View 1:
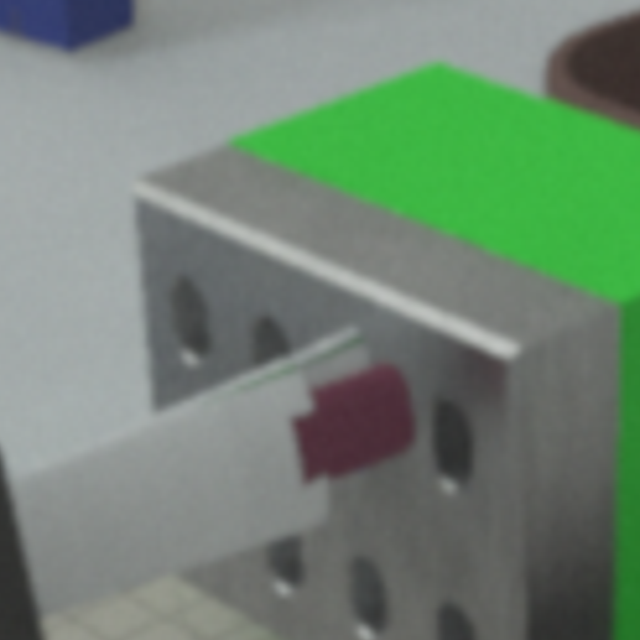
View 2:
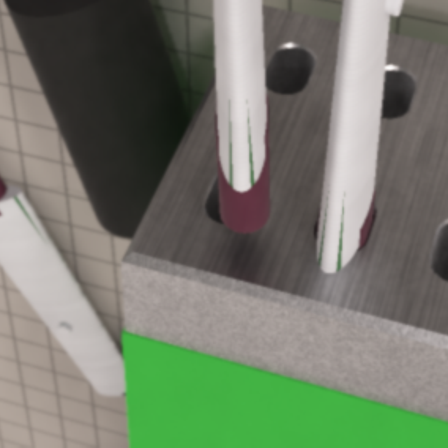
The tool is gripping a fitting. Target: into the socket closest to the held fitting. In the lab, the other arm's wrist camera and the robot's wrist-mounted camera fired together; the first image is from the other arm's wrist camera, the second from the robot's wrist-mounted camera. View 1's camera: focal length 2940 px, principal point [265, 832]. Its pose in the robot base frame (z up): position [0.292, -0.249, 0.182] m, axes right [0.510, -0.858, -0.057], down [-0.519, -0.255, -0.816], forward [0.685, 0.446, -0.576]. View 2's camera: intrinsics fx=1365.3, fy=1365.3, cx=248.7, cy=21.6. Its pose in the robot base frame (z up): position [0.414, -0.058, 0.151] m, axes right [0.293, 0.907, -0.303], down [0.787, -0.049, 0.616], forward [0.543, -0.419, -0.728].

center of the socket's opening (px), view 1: [450, 445]
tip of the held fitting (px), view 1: [395, 407]
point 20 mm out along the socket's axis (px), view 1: [294, 517]
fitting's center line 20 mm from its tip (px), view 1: [237, 467]
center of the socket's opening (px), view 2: [234, 193]
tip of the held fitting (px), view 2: [245, 201]
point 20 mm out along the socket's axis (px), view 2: [237, 67]
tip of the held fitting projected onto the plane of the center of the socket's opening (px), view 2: [244, 228]
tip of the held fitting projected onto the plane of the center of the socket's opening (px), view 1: [429, 391]
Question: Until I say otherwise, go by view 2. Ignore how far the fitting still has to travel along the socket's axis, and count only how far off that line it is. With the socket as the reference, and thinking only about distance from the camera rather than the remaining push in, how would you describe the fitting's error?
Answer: Closer to the camera than the target
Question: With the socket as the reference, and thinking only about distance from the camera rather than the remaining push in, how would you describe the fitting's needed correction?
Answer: Further from the camera
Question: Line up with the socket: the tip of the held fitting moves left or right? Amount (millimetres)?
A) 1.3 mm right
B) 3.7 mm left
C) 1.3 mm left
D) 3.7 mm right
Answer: C
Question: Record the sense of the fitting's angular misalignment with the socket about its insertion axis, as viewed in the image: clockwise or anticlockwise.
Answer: anticlockwise
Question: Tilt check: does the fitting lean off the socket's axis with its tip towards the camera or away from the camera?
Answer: away
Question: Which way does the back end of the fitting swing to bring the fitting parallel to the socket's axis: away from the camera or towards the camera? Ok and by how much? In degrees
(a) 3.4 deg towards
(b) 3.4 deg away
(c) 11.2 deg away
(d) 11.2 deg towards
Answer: b
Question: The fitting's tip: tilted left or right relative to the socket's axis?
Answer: right
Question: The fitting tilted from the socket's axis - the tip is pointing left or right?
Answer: right
